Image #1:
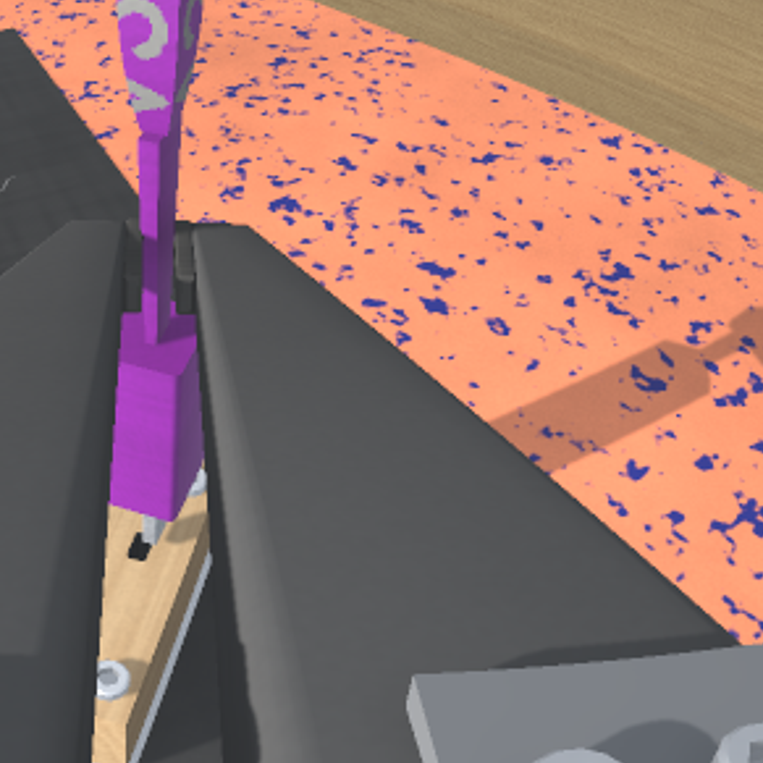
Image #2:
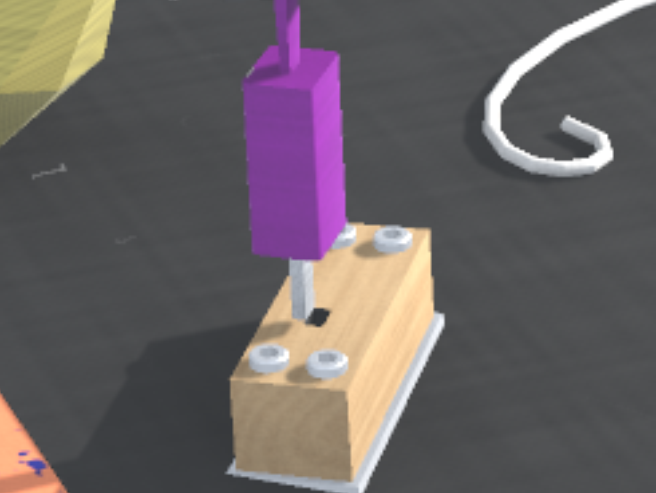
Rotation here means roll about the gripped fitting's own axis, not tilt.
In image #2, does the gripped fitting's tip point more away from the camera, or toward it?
away
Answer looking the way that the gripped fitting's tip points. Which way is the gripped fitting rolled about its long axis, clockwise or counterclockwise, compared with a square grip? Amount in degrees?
clockwise, 20°
